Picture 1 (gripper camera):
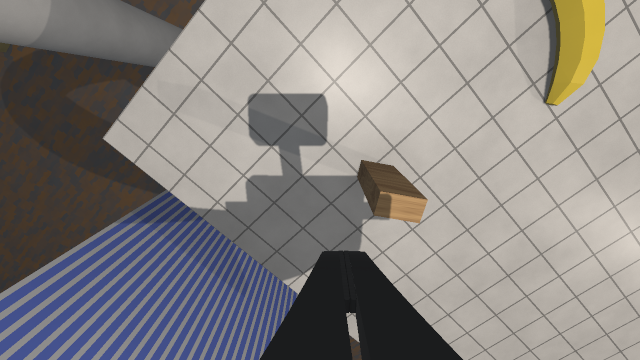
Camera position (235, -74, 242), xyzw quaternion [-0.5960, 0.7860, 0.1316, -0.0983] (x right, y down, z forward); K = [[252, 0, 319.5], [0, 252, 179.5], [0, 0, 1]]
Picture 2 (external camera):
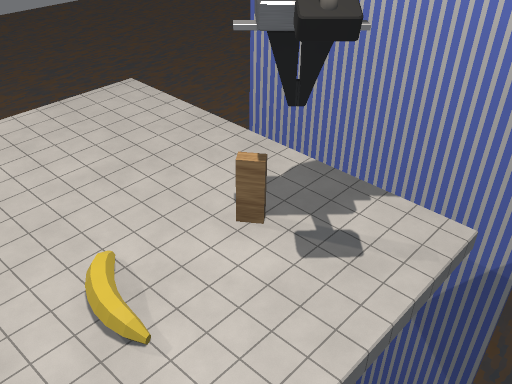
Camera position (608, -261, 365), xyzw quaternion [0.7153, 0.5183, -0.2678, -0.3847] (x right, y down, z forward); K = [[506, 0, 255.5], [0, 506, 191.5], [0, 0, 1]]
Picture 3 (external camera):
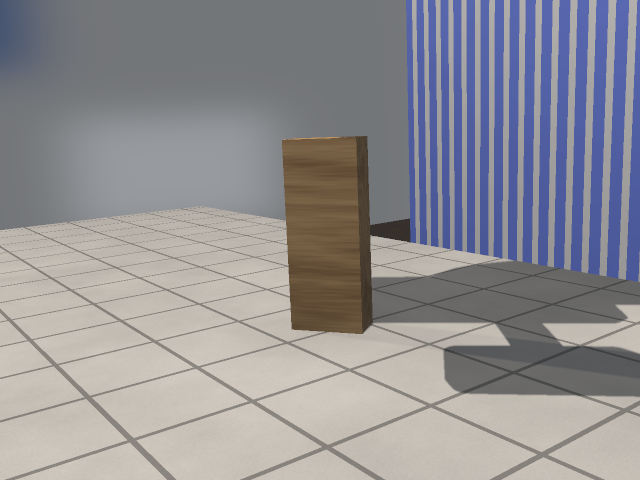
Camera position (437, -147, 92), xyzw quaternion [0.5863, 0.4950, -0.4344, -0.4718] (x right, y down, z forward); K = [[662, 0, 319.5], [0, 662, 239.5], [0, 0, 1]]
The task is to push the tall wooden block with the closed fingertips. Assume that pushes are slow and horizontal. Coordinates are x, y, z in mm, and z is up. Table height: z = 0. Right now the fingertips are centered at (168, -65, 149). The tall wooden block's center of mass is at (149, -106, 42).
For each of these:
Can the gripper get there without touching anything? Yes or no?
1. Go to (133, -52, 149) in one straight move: Yes
